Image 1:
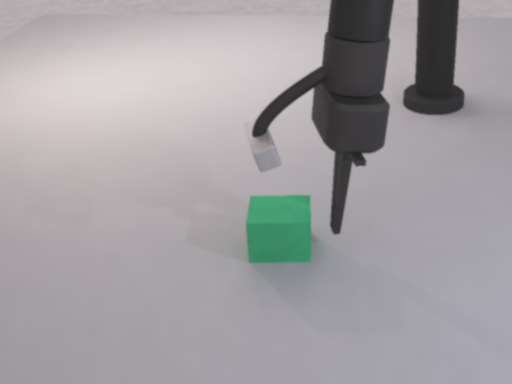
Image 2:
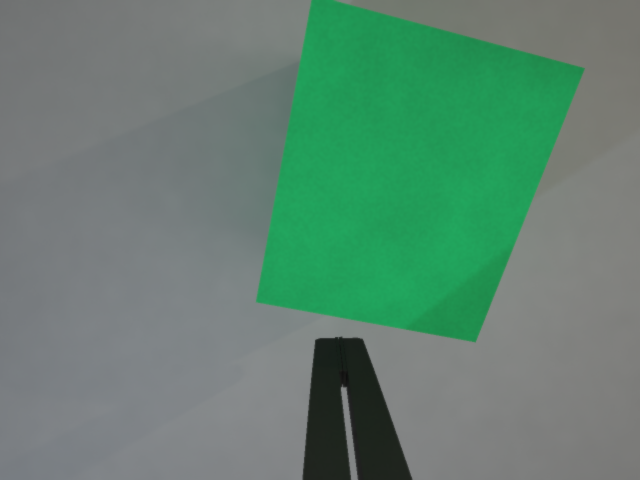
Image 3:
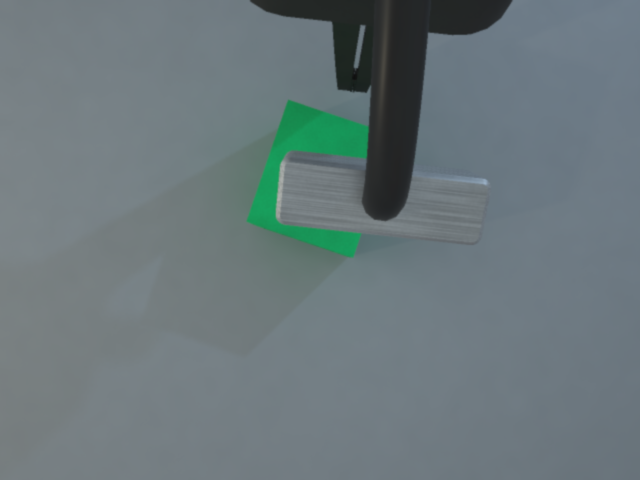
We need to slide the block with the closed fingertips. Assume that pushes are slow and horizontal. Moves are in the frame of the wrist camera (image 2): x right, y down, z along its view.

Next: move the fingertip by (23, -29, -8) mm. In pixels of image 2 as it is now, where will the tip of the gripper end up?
(410, 263)

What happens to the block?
It slides, and turns counterclockwise by about 15° (seen from above).
